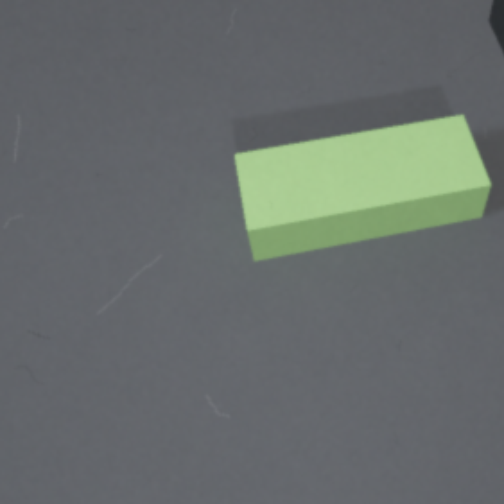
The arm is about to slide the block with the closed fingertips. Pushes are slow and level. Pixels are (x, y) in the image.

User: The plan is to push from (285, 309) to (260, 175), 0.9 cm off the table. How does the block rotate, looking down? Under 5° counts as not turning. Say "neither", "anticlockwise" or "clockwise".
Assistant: clockwise
